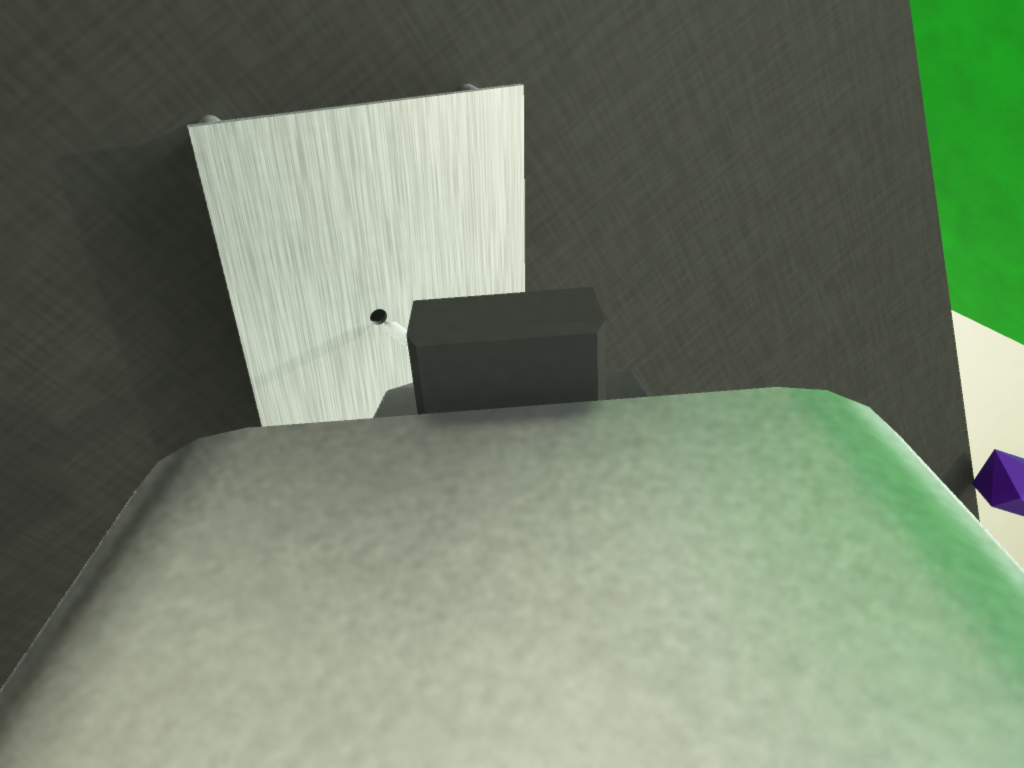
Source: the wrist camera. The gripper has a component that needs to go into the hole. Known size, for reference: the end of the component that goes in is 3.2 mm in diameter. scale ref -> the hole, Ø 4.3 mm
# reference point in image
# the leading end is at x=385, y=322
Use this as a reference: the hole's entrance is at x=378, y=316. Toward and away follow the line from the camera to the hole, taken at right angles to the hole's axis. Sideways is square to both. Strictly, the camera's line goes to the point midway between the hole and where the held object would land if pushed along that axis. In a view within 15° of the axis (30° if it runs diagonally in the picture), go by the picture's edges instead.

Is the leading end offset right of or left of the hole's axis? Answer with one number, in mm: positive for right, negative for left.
0.5
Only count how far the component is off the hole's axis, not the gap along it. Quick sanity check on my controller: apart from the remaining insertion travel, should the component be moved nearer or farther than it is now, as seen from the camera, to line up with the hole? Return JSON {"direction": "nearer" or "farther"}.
{"direction": "nearer"}
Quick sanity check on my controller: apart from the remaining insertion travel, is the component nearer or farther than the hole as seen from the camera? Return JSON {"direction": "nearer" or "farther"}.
{"direction": "farther"}
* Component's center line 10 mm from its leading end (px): x=402, y=335
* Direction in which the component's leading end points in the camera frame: [-0.52, -0.37, 0.77]
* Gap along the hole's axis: 1.9 mm
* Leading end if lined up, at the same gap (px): x=381, y=320
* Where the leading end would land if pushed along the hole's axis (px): x=382, y=318
